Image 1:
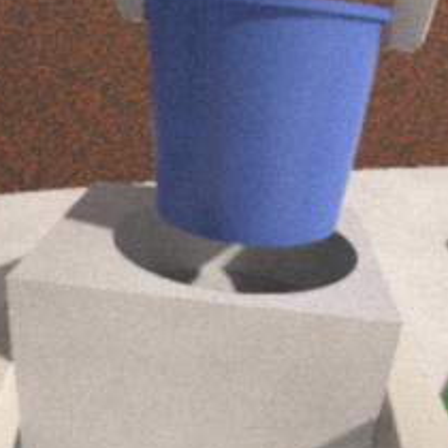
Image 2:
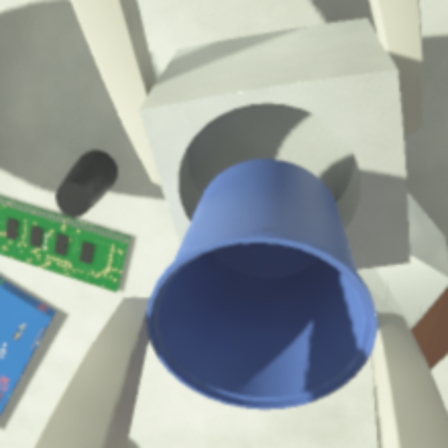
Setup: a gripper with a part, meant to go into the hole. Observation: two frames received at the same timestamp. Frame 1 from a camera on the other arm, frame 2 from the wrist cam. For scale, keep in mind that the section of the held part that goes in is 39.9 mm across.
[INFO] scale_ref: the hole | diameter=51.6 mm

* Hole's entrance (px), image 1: (236, 238)
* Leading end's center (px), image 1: (247, 211)
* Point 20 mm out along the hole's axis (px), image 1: (245, 145)
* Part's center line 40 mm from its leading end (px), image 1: (264, 27)
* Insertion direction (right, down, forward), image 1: [-0.07, 0.92, 0.39]
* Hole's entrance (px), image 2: (268, 189)
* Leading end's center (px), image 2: (267, 222)
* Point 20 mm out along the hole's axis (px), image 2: (266, 228)
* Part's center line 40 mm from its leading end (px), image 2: (262, 315)
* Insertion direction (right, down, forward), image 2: [0.07, -0.59, 0.80]
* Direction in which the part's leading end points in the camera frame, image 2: [0.06, -0.59, 0.81]
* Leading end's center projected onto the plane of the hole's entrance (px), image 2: (268, 216)
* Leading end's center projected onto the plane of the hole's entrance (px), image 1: (245, 225)
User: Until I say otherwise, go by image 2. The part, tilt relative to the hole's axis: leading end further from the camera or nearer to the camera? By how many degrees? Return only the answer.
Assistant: Further, 0.7 degrees
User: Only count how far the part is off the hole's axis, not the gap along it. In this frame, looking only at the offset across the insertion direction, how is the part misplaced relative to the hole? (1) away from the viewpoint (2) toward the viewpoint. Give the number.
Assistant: 1
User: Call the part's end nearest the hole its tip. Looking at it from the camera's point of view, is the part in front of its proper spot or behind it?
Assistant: behind
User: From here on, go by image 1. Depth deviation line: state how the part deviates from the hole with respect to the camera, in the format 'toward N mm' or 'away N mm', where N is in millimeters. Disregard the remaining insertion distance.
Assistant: away 8.6 mm
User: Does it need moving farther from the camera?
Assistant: No.
